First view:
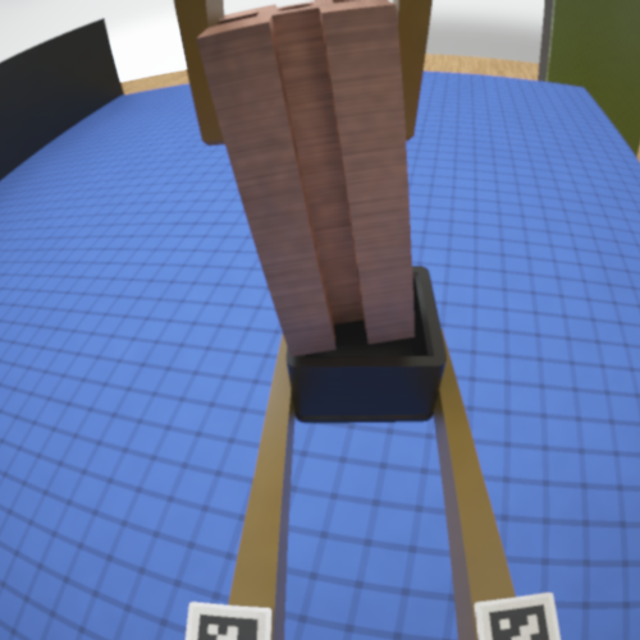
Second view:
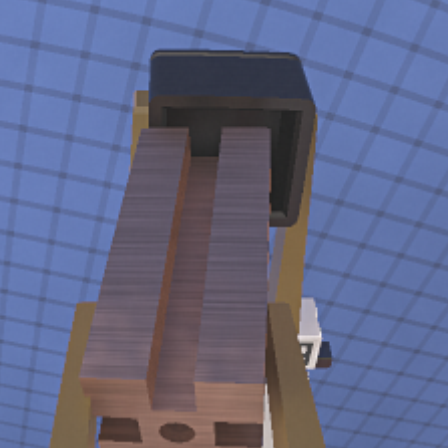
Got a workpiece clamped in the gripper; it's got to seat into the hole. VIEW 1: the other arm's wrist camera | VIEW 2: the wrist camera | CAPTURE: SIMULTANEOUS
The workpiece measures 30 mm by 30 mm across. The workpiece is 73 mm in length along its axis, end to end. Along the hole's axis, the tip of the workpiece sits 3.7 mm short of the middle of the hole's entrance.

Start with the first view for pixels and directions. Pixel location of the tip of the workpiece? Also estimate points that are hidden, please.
x=345, y=304
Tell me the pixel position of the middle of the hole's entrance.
x=364, y=310
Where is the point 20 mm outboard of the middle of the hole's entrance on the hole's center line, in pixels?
x=366, y=249
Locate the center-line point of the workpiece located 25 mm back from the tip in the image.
x=332, y=224
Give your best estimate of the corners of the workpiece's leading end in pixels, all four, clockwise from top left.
x=288, y=277, x=392, y=260, x=414, y=336, x=290, y=356
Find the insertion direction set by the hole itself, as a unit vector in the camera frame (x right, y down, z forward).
[-0.01, 0.68, 0.74]
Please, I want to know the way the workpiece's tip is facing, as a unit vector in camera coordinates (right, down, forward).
[0.11, 0.66, 0.74]
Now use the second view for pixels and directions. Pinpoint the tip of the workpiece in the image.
x=208, y=179
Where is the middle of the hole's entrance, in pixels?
x=228, y=165
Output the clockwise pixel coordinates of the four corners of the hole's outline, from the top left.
x=167, y=111, x=297, y=114, x=282, y=214, x=165, y=212
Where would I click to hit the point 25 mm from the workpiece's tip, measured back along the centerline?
x=200, y=247
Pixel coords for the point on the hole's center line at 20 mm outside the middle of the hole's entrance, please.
x=234, y=216
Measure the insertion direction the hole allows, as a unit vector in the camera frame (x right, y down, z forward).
[-0.03, -0.74, 0.67]
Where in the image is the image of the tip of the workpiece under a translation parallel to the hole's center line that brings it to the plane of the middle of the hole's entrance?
x=207, y=170
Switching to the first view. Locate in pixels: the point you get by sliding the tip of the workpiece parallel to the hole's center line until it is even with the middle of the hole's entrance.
x=346, y=314
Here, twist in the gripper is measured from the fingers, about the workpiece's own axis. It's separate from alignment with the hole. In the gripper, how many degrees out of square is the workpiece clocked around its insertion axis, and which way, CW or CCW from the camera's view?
5.7° CCW
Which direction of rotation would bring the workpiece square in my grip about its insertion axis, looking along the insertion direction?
Clockwise
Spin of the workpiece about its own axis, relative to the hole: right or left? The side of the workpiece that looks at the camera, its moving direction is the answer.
right
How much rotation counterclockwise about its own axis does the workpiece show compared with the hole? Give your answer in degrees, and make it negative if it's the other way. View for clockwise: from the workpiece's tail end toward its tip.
5.6
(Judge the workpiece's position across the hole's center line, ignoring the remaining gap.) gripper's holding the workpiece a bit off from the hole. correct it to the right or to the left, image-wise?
to the right
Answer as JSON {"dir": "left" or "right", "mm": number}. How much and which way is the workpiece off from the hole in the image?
{"dir": "left", "mm": 5.0}
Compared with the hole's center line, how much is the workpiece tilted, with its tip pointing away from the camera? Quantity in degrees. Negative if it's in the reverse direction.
1.1
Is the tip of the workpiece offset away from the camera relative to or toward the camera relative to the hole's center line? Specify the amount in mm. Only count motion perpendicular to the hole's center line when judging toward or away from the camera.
1.7 mm toward
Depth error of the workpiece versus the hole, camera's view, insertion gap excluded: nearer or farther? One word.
nearer
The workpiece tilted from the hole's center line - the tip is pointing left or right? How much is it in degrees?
6.8 deg right
